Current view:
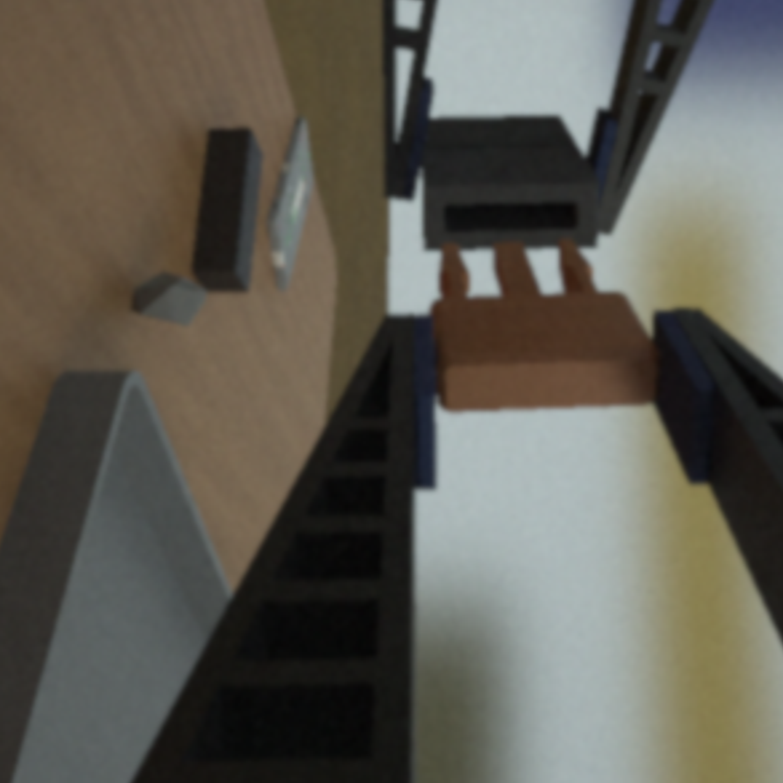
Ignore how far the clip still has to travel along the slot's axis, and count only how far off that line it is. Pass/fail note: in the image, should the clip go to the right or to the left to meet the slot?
To the right
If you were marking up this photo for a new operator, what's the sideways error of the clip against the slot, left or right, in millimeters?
Left, 2.0 mm
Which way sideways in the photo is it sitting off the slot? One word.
left
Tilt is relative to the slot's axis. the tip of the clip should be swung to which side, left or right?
right
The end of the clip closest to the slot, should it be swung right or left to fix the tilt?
It should be swung right.
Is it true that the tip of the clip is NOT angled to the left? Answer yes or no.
no
